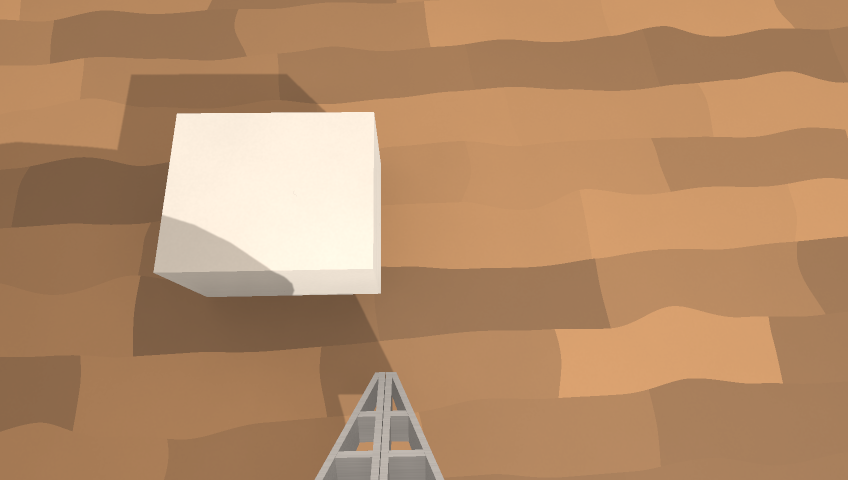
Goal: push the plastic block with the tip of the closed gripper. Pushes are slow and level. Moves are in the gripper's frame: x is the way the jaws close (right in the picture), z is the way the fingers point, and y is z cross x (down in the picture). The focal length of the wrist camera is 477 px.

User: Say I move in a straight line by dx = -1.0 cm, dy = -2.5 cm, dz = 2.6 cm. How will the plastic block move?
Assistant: It slides, and turns counterclockwise by about 10° (seen from above).

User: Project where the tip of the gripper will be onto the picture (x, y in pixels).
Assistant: [354, 256]

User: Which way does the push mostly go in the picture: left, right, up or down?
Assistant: up

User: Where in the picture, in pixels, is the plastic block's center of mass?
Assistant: [285, 209]

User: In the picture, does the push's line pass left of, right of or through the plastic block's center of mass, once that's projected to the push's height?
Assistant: Right of it

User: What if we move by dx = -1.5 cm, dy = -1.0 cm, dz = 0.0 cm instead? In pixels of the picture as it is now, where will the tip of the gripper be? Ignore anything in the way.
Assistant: [330, 354]
